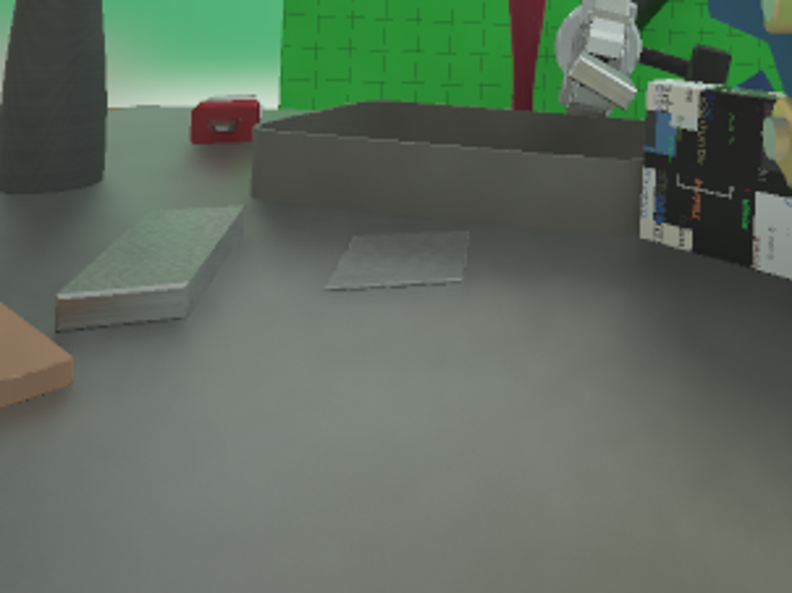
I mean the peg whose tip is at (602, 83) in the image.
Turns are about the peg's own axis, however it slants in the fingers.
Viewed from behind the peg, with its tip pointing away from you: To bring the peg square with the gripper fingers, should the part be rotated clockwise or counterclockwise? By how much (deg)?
19 degrees clockwise
